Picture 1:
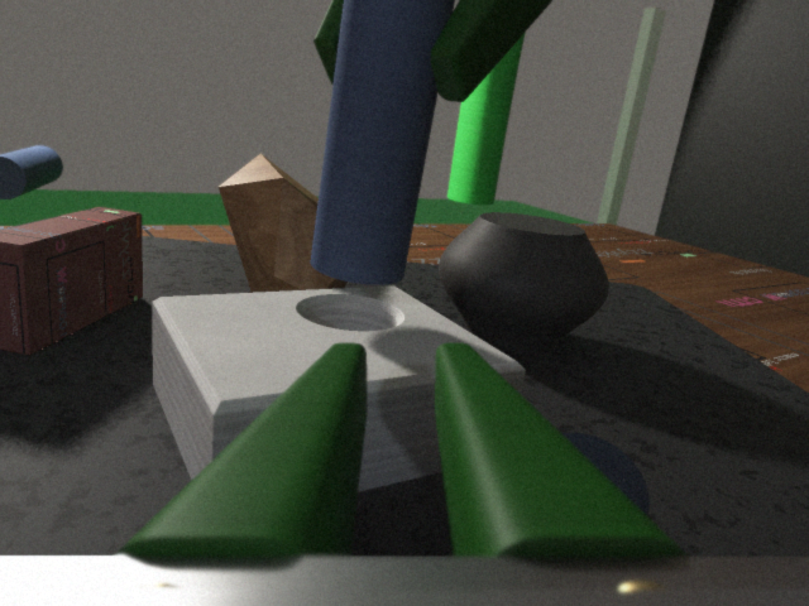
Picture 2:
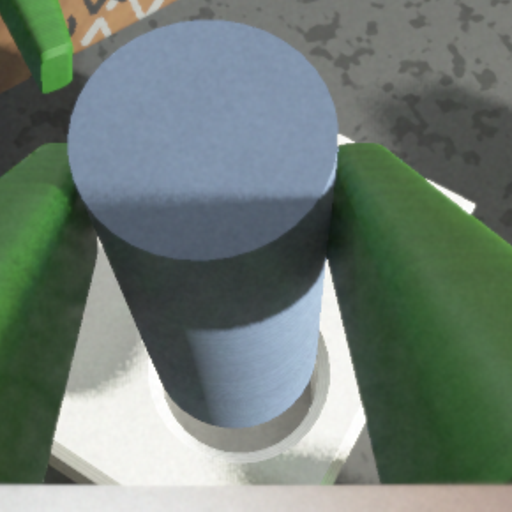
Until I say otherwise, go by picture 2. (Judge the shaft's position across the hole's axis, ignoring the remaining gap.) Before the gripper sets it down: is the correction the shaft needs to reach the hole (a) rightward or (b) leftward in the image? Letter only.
a
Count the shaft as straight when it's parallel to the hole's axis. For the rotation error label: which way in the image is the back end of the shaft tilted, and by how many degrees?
Left, 4°
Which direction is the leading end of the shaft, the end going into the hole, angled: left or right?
right
